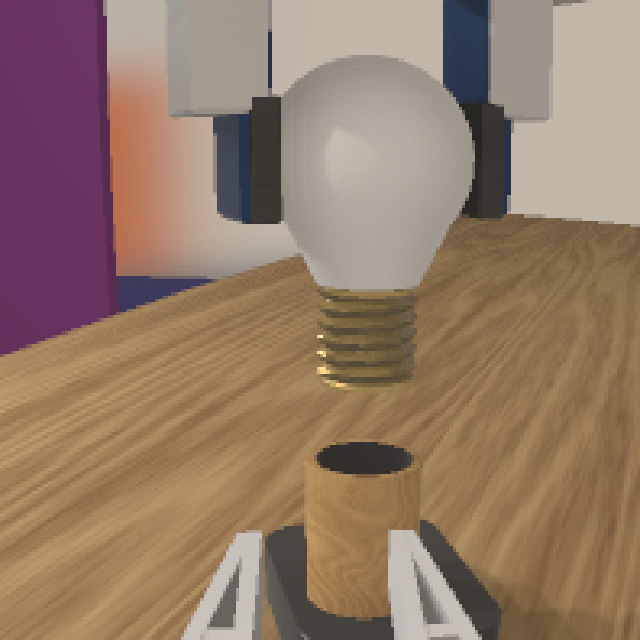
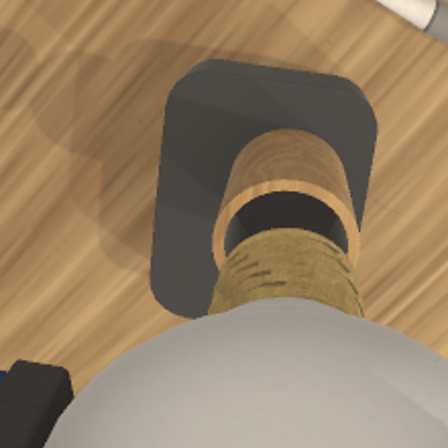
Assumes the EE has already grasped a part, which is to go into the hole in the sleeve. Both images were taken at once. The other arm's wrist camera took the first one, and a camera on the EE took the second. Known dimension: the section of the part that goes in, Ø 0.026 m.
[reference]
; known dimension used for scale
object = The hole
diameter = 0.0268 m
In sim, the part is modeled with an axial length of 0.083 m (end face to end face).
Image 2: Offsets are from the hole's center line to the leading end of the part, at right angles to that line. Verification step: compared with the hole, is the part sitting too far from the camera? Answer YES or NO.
NO
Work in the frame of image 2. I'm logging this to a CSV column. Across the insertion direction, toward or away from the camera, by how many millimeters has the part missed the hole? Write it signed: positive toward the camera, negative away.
2.5
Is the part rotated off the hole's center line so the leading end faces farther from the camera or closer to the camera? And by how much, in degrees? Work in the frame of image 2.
0.0°
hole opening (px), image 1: (364, 457)
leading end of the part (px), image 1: (366, 381)
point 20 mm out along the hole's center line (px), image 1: (365, 386)
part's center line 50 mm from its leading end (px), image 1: (368, 187)
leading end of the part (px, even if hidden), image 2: (287, 286)
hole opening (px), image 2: (286, 247)
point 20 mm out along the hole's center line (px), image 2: (284, 292)
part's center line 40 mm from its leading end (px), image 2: (284, 430)
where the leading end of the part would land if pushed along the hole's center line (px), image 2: (288, 236)
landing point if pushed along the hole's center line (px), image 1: (365, 461)
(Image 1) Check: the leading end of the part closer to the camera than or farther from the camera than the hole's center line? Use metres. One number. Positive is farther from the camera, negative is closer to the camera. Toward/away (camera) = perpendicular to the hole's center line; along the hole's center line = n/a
-0.0025
